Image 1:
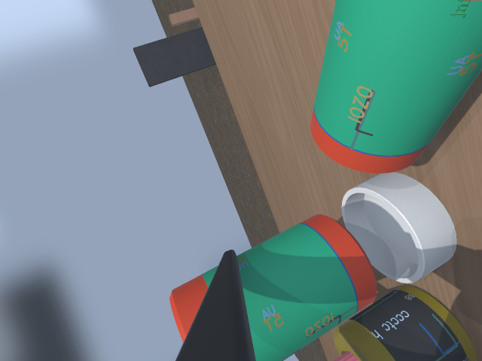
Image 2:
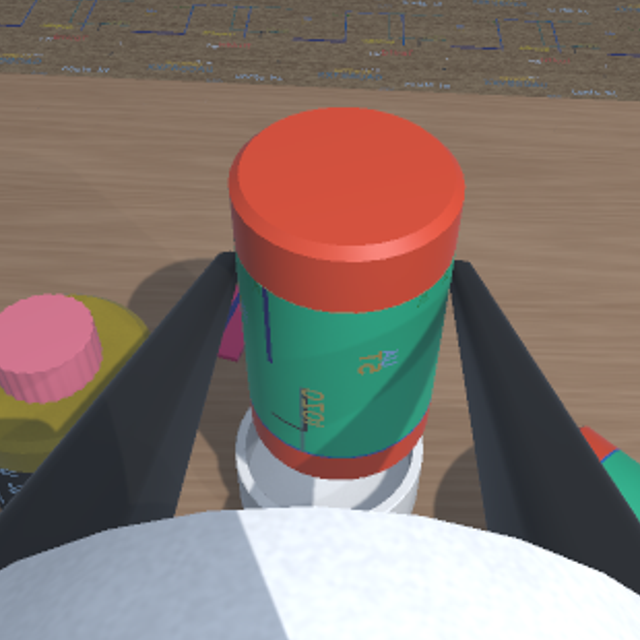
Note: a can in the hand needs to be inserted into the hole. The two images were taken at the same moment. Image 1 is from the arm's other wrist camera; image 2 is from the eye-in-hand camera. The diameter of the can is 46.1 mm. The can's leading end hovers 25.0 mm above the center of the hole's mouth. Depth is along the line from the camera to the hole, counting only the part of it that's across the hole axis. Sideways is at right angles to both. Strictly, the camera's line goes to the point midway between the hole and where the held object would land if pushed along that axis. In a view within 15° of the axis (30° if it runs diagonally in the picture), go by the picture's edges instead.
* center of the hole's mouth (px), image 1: (376, 235)
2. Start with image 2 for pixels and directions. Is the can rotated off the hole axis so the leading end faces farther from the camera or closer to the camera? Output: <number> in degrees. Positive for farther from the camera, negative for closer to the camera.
0.4
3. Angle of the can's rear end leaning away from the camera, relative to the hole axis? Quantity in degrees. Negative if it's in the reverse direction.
-0.4
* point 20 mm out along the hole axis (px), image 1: (345, 253)
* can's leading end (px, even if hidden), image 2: (340, 405)
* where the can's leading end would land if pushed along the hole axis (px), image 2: (339, 457)
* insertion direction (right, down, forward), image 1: [0.88, -0.40, 0.24]
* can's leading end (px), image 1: (342, 255)
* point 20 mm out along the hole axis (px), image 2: (330, 401)
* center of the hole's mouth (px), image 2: (329, 442)
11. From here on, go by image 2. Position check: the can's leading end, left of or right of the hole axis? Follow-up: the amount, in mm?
right, 2.8 mm
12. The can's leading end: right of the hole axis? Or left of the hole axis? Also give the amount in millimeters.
right, 2.8 mm
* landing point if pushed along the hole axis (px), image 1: (382, 232)
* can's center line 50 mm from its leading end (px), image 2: (344, 273)
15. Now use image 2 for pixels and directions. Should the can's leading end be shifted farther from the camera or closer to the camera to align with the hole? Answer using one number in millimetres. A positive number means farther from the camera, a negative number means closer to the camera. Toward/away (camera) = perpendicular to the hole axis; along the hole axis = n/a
4.8
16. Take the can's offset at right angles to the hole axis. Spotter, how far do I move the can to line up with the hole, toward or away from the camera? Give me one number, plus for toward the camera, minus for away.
-4.8 mm
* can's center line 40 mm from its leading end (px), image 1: (271, 297)
